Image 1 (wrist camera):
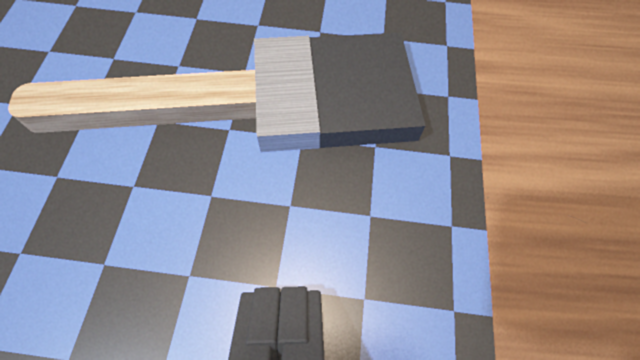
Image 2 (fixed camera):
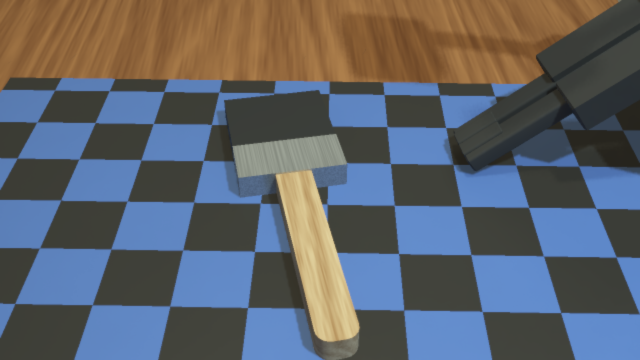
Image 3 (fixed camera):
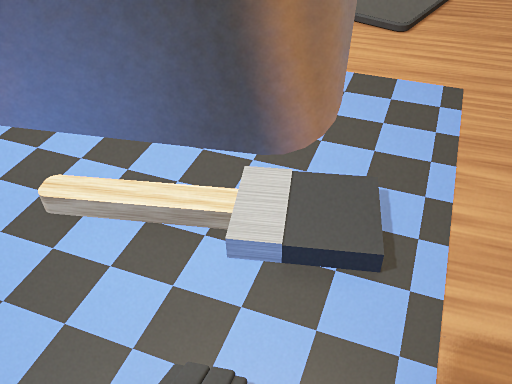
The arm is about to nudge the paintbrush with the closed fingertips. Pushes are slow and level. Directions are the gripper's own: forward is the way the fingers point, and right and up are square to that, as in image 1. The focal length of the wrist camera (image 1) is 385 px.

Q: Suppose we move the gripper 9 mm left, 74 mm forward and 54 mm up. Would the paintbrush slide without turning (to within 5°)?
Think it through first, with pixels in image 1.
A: The push goes from [281, 299] to [264, 92].
In image 1, it goes mostly up.
The center of mass is at [265, 93].
The push's line passes through the center of mass.
Pushing up, through the center of mass, slides it with almost no turn.
Answer: Yes.
